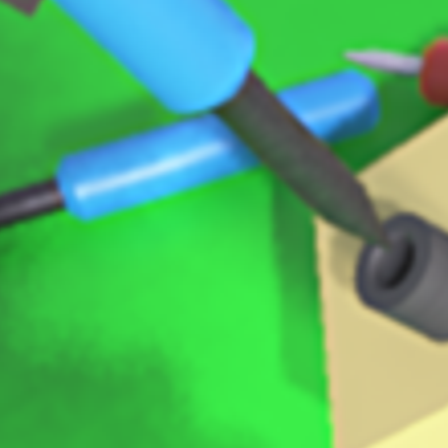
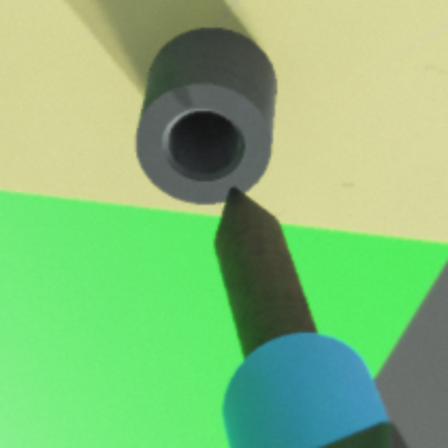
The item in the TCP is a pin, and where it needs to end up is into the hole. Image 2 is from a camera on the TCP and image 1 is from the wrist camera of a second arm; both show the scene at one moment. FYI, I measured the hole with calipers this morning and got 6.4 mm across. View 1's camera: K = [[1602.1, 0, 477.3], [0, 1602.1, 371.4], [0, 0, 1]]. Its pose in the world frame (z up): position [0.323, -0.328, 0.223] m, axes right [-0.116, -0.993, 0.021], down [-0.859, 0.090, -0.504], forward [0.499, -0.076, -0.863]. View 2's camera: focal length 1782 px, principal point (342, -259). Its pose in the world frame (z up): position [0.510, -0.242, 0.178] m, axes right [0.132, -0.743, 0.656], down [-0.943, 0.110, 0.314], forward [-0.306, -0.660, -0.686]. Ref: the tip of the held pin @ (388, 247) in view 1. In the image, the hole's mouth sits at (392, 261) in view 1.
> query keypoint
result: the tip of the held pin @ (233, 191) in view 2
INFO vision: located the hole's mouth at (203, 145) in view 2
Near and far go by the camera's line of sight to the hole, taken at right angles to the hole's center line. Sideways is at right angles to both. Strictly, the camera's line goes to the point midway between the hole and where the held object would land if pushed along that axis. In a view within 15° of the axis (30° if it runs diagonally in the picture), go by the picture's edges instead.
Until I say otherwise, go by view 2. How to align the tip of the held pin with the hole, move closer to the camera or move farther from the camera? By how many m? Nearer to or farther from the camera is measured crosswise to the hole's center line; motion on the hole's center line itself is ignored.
Closer, 0.0017 m
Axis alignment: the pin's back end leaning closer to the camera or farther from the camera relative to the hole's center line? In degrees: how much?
Closer, 7°
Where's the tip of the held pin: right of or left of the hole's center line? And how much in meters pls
Right, 0.0032 m
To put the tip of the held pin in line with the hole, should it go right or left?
Left
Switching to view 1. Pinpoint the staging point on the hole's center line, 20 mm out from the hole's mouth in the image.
(261, 191)
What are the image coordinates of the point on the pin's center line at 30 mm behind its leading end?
(221, 80)
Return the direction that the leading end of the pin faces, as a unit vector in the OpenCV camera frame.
[0.50, 0.48, 0.72]
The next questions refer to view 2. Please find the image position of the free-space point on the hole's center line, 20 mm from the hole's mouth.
(183, 278)
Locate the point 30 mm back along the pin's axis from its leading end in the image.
(293, 384)
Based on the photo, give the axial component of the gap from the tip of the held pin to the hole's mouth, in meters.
0.0041 m
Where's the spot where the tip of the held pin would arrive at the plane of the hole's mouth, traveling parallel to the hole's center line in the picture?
(236, 166)
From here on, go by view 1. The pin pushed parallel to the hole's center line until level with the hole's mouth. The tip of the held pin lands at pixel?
(414, 261)
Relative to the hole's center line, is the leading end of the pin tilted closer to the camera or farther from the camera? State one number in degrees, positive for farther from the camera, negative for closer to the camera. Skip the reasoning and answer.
3
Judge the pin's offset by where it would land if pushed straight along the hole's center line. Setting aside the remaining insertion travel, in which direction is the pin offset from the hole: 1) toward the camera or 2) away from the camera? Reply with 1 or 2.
1
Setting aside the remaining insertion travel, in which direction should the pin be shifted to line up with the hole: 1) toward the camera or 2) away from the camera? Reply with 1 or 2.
2
